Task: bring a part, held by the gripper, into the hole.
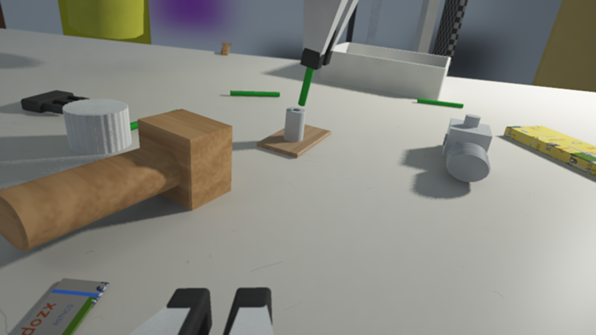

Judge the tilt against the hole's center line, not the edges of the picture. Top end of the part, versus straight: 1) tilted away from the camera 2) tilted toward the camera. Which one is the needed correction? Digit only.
1

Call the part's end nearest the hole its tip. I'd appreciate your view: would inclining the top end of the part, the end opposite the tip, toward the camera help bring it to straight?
No

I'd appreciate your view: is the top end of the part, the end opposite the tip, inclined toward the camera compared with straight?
Yes

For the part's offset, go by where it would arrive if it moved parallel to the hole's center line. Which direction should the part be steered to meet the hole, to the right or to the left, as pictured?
It should be steered to the left.

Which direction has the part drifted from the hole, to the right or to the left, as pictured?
It has drifted to the right.

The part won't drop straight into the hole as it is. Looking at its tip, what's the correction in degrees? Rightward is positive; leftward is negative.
+7°
